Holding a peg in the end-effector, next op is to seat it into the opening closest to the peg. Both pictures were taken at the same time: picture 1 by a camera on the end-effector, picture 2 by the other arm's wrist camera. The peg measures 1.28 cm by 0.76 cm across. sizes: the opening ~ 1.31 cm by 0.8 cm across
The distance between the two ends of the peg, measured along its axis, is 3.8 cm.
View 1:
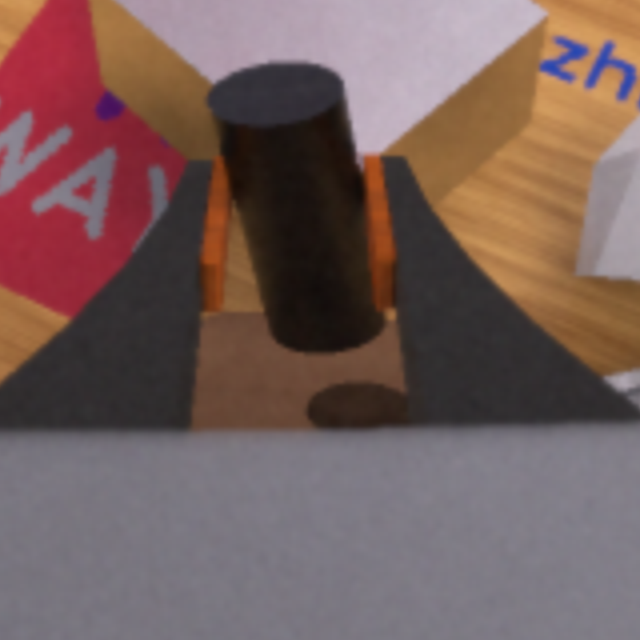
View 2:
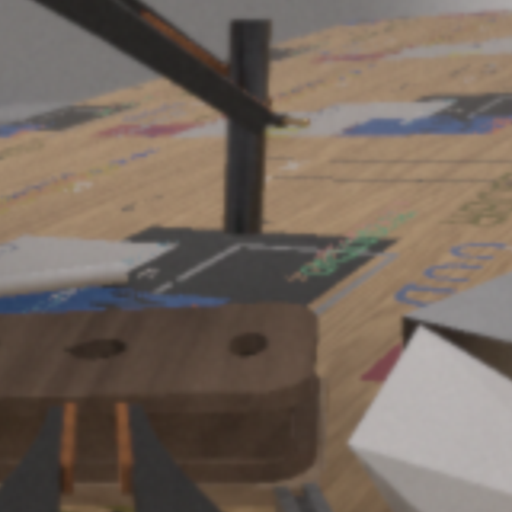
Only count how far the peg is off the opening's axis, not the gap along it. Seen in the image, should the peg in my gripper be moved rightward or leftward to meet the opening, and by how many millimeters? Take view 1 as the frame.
Rightward, 4.2 mm
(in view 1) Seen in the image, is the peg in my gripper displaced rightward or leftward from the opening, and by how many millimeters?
Leftward, 4.2 mm
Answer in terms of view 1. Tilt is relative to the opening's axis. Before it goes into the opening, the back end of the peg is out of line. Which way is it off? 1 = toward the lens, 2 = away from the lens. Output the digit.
2
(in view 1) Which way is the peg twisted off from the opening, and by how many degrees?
Counterclockwise, 4.4°
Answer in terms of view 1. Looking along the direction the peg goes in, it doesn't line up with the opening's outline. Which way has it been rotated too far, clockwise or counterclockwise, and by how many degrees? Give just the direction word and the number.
counterclockwise 4.4
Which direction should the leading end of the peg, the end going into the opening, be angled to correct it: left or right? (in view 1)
left
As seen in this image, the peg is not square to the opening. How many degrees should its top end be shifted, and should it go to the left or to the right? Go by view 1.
7.9 degrees, to the right
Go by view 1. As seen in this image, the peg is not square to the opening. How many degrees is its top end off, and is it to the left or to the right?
7.9 degrees, to the left
